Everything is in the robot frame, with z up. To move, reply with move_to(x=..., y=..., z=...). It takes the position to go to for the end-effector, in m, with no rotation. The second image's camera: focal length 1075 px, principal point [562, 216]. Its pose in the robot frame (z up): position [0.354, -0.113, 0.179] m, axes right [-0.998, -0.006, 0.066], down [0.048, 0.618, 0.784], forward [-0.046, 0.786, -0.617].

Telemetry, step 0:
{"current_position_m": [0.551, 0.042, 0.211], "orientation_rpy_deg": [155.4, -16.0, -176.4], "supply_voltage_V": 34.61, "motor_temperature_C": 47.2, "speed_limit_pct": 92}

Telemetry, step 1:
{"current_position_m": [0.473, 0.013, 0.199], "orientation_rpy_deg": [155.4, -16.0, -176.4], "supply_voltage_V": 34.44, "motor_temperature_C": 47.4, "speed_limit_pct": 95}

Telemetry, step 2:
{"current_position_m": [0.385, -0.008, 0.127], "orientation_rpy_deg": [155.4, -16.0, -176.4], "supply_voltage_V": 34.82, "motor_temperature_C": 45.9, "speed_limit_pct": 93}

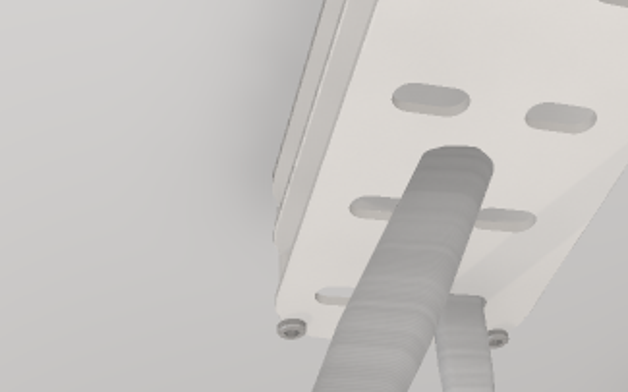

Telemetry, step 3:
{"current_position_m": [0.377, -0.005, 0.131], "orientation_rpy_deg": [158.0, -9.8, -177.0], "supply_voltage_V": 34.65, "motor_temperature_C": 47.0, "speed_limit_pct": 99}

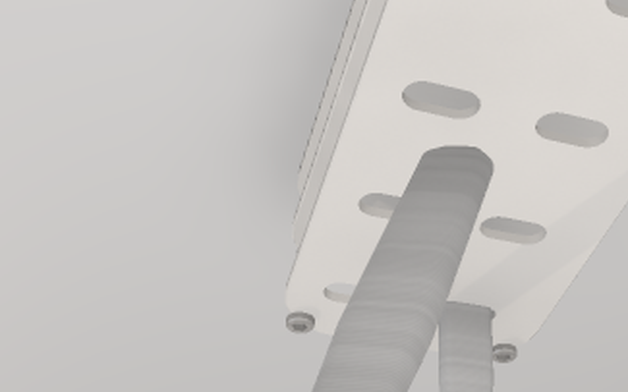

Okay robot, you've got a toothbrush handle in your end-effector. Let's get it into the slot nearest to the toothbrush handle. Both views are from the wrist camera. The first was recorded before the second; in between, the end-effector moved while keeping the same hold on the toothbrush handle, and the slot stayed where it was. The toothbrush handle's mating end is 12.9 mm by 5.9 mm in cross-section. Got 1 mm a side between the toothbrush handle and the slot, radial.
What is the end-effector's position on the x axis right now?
0.377 m
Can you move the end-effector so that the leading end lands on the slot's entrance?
move_to(x=0.381, y=-0.002, z=0.114)
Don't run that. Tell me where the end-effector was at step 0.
[0.551, 0.042, 0.211]
